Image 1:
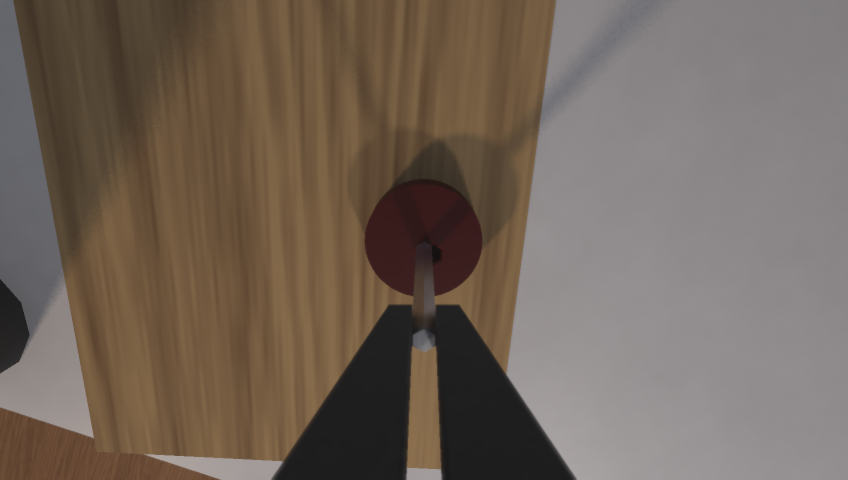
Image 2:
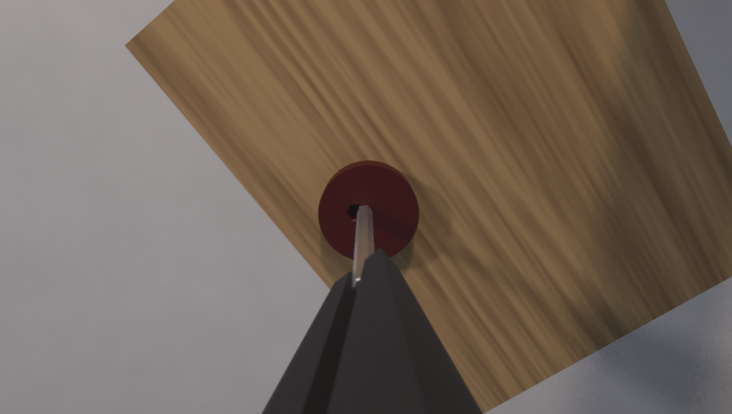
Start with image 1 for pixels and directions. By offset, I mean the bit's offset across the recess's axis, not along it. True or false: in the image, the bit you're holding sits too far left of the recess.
True
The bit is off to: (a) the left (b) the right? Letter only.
a
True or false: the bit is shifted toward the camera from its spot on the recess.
True
